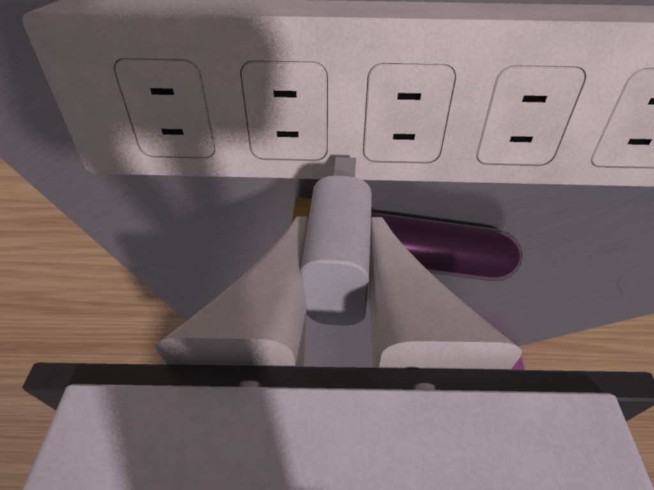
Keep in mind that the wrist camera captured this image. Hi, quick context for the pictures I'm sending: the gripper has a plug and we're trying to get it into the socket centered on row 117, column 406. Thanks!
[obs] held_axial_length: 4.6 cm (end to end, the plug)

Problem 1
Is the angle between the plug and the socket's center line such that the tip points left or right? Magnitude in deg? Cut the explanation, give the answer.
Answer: Right, 4.8°
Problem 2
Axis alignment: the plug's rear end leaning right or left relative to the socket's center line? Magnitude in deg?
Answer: Left, 4.8°
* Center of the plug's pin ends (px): (345, 173)
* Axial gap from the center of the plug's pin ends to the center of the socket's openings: 4 mm
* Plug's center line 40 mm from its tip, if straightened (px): (345, 257)
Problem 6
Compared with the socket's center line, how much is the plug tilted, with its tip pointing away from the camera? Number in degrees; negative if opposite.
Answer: -10.6
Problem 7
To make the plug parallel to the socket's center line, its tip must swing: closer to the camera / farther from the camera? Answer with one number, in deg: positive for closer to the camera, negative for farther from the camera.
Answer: -10.6
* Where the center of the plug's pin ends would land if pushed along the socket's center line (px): (345, 166)
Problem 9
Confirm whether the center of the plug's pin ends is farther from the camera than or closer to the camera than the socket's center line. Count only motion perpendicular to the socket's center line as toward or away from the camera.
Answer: Farther
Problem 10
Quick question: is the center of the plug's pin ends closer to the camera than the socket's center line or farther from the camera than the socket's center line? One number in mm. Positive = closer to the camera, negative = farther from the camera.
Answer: -14
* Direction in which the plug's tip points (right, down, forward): [0.08, -0.78, 0.62]
